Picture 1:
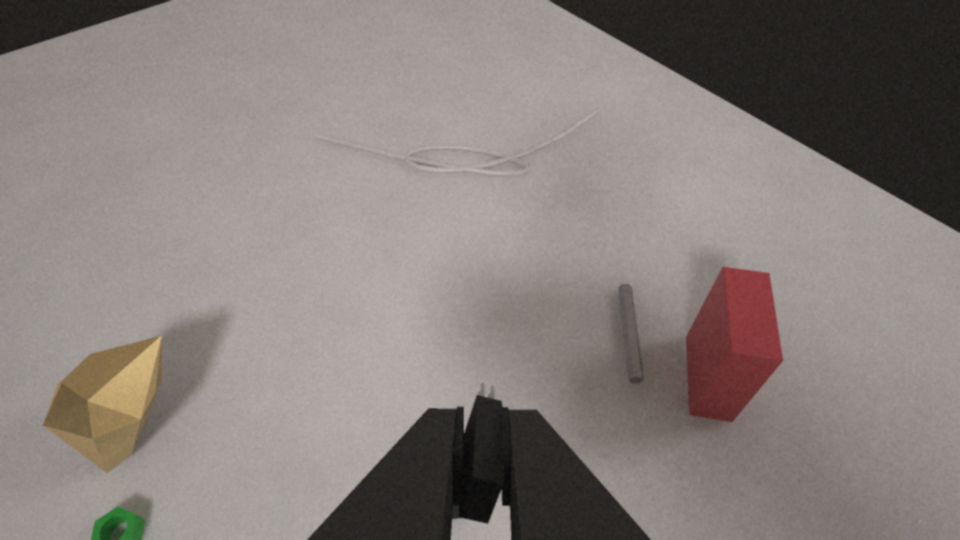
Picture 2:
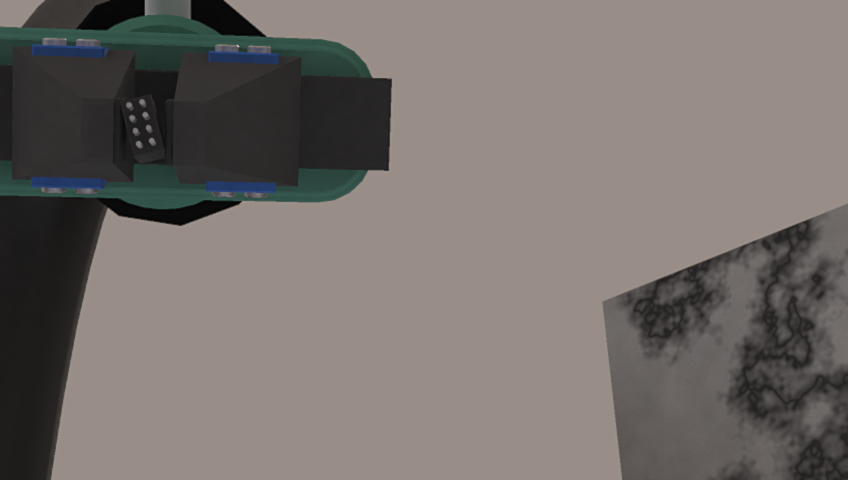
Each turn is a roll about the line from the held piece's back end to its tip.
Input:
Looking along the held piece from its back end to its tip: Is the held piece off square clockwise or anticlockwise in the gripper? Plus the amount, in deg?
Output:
Clockwise, 15°
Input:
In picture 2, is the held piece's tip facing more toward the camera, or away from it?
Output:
Toward
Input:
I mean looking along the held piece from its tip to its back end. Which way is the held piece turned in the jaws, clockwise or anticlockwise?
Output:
Anticlockwise
